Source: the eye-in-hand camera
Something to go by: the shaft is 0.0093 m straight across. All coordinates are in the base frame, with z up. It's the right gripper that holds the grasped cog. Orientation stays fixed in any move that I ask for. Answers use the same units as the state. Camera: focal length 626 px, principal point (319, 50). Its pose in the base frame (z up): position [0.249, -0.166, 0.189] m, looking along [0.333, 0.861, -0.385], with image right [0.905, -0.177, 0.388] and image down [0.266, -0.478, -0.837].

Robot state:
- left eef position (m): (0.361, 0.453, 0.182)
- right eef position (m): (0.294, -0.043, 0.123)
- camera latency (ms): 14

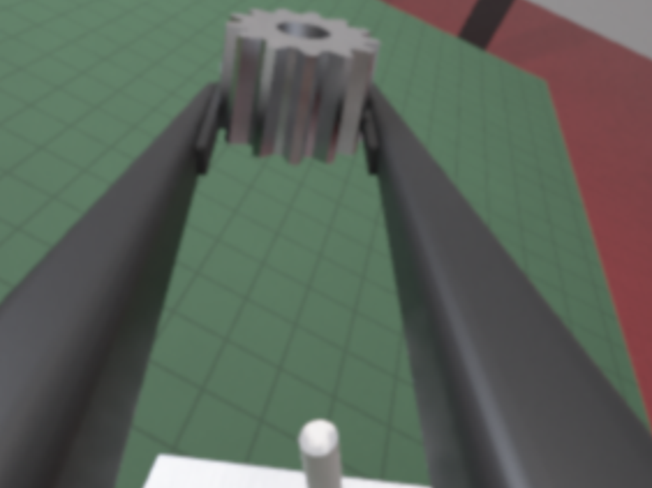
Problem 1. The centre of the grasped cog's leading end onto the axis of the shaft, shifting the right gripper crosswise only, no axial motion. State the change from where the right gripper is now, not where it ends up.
(-0.003, -0.008, 0.000)

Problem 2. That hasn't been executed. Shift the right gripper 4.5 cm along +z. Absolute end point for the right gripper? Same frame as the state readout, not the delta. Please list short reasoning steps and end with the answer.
Now at (0.294, -0.043, 0.123)
Move by (0.000, 0.000, 0.045)
x: 0.294 + 0.000 = 0.294
y: -0.043 + 0.000 = -0.043
z: 0.123 + 0.045 = 0.168
Answer: (0.294, -0.043, 0.168)
